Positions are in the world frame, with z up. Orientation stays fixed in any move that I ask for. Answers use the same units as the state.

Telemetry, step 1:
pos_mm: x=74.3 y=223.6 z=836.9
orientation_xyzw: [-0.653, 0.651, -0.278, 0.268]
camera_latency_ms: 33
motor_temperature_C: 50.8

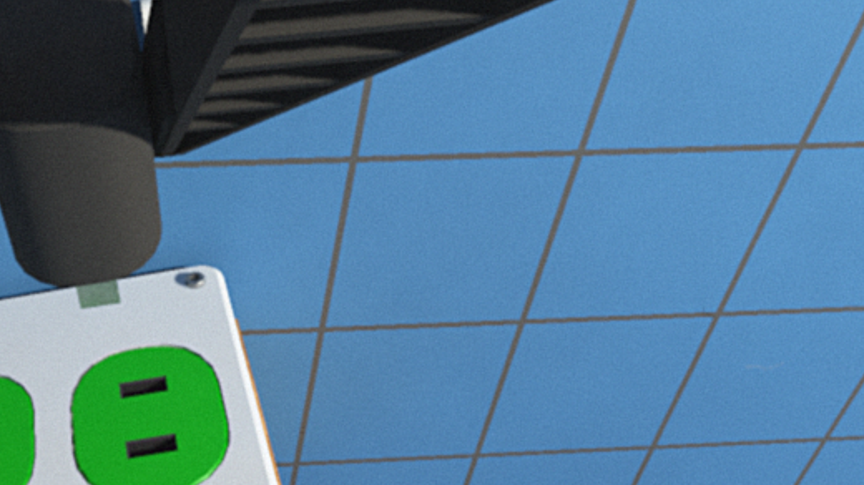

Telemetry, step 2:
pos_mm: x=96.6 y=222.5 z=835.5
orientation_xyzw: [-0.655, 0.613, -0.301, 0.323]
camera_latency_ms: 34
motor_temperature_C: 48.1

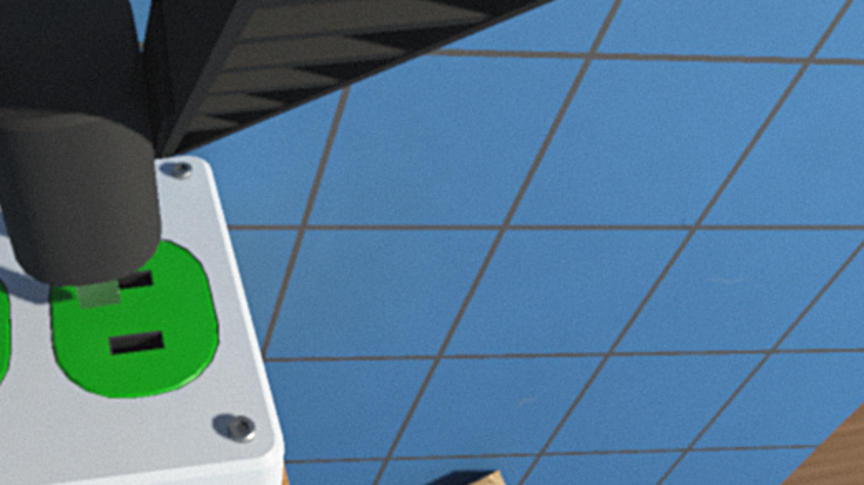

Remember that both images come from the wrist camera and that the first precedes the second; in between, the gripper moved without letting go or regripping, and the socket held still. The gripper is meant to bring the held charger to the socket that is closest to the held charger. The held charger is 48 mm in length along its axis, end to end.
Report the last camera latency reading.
34 ms
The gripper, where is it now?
x=96.6 y=222.5 z=835.5
